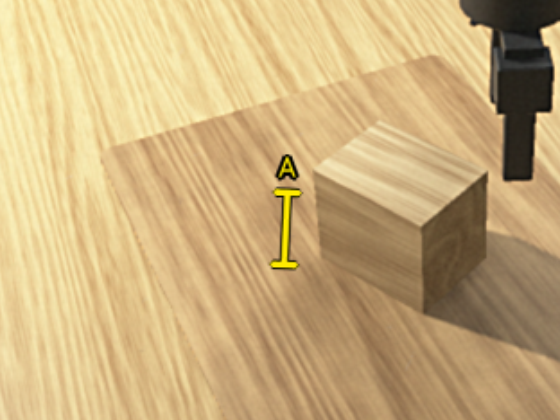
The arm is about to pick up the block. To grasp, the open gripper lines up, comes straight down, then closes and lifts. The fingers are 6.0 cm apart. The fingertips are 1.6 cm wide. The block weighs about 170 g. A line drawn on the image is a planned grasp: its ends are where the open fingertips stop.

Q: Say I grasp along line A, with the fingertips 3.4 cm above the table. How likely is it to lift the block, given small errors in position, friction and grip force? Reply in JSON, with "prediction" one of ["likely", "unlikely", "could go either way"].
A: {"prediction": "unlikely"}
